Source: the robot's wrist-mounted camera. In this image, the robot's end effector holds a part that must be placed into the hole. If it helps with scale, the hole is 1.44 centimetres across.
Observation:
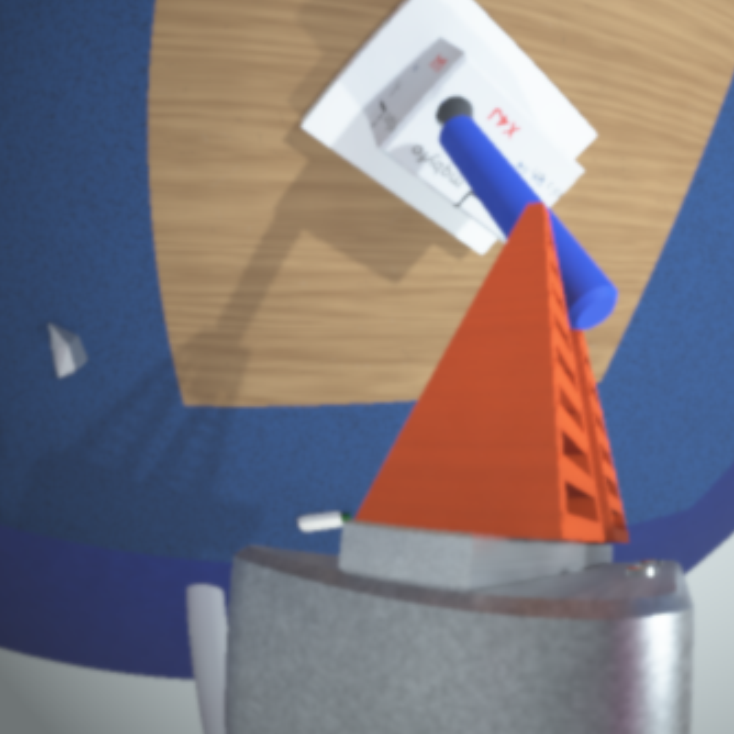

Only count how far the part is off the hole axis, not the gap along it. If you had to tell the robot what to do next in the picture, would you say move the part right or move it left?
I'd say move it right.
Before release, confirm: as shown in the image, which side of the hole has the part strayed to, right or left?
Left
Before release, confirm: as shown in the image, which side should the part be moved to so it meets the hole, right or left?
Right
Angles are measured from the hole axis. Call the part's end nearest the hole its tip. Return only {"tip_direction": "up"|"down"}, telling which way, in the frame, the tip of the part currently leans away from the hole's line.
{"tip_direction": "up"}
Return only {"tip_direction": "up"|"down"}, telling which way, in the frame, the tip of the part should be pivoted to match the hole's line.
{"tip_direction": "down"}
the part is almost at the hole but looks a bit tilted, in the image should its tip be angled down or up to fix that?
its tip should be angled down.
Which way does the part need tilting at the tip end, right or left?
Right
